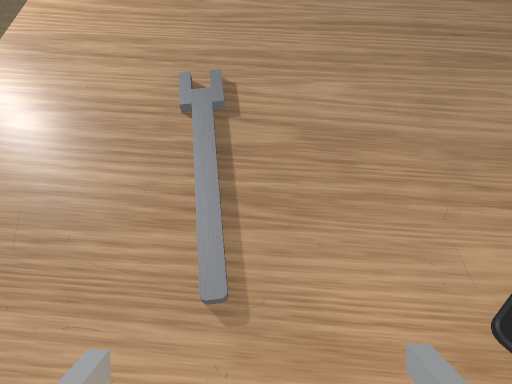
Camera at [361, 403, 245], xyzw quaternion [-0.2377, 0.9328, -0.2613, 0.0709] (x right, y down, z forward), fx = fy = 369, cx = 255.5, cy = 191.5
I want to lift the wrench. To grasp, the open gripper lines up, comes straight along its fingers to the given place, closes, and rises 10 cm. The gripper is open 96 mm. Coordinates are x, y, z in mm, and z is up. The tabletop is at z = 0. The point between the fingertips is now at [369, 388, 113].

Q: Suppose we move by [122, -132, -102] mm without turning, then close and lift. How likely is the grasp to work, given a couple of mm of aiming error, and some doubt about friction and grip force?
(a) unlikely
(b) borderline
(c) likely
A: b

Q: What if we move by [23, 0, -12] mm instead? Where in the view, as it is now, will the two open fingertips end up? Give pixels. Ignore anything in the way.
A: [76, 333] and [333, 328]

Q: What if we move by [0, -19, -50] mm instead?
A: [176, 335] and [381, 331]
